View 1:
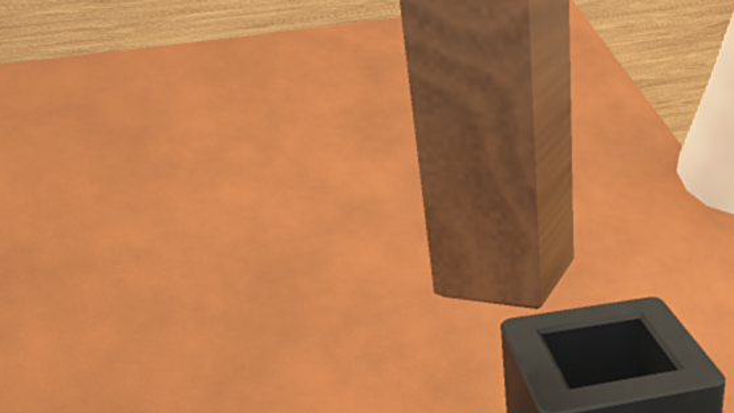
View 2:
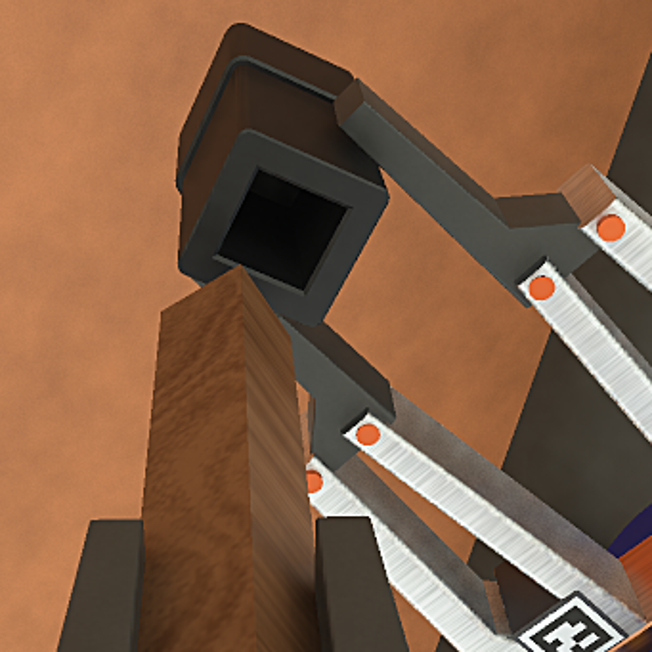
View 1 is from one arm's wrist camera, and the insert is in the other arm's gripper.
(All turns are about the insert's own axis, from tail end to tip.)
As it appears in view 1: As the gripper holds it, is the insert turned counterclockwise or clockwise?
counterclockwise

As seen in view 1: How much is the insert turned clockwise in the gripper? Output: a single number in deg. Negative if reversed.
-31.6

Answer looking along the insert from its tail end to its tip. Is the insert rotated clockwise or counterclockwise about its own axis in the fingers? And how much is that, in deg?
31.6° counterclockwise

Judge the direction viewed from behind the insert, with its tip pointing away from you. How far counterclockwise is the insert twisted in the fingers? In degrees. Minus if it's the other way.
31.6
